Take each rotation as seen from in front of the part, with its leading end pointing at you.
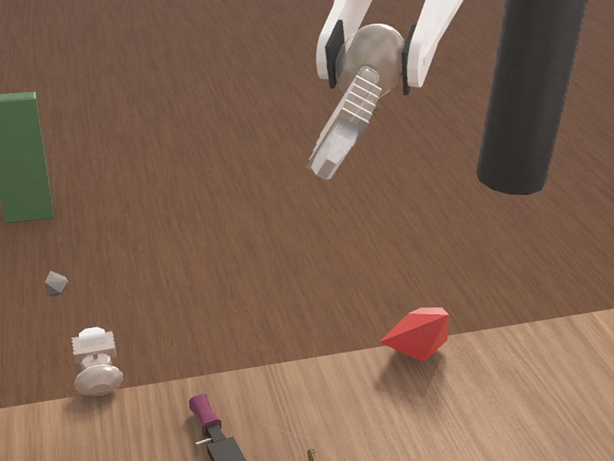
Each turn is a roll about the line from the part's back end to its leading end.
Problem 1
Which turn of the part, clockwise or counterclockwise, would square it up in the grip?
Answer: Counterclockwise
